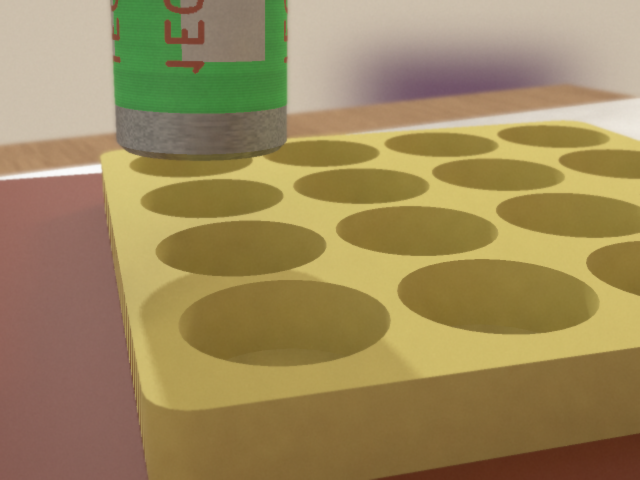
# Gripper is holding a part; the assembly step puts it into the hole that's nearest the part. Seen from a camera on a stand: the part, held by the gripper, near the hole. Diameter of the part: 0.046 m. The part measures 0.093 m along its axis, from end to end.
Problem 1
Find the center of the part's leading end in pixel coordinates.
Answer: [202, 146]
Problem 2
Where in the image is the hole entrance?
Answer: [241, 245]
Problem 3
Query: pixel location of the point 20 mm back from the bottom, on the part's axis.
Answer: [201, 72]
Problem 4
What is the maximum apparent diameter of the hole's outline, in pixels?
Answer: 170
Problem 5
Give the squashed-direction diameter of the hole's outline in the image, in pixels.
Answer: 55
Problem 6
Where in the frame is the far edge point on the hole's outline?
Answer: [239, 220]
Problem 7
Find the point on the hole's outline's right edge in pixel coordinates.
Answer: [325, 241]
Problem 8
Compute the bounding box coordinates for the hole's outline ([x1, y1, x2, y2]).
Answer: [155, 220, 326, 276]
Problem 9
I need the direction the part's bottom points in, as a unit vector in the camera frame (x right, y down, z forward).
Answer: [-0.02, 0.97, 0.26]
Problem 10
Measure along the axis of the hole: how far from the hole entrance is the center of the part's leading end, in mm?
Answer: 28 mm
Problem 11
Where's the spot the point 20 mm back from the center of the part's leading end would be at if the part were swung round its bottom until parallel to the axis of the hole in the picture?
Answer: [199, 73]
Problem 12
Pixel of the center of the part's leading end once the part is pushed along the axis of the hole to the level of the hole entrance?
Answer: [207, 243]
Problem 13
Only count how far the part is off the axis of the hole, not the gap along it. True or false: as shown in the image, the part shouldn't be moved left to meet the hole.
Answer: True
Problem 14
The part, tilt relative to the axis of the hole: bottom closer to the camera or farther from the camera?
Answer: closer
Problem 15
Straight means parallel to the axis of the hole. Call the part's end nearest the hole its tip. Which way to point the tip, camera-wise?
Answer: Away from the camera.
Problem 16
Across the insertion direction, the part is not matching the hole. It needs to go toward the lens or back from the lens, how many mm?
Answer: Toward the lens, 4 mm.
